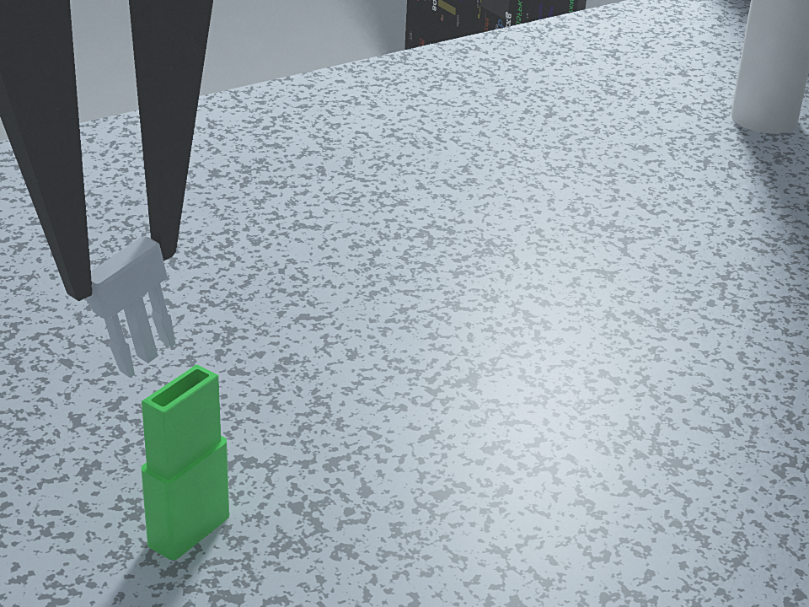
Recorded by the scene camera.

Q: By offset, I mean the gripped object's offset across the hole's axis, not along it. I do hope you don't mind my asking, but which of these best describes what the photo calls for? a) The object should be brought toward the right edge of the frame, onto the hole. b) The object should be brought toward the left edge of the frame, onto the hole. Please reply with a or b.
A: a
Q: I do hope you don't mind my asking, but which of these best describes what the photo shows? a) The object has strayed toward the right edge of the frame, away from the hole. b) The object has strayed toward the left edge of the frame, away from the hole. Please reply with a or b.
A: b
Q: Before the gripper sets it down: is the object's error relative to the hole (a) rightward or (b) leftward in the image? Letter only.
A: b
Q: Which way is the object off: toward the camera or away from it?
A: Away from the camera, 4 mm.
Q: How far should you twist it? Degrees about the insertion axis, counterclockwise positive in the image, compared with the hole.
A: +6
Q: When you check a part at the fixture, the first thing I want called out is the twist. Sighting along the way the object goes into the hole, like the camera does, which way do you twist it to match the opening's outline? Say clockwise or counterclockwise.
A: counterclockwise
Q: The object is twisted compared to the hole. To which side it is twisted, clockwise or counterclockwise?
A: Clockwise
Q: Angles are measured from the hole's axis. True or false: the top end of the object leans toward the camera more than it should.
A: True
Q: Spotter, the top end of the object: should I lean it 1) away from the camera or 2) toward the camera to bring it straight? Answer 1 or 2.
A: 1
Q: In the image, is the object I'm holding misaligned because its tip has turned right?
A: Yes
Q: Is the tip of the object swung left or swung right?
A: It's swung right.
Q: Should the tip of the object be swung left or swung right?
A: It should be swung left.
